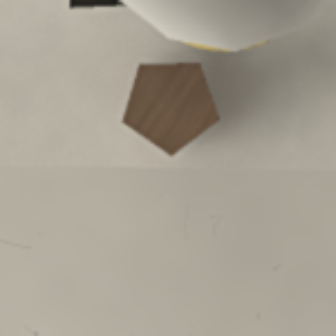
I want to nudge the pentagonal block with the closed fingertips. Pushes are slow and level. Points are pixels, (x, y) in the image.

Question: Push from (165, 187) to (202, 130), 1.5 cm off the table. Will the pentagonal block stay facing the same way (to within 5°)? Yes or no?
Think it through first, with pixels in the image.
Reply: In the image, it goes mostly up.
The center of mass is at (172, 104).
The push's line passes right of the center of mass.
Pushing up, right of the center of mass, turns it counterclockwise.
Answer: No
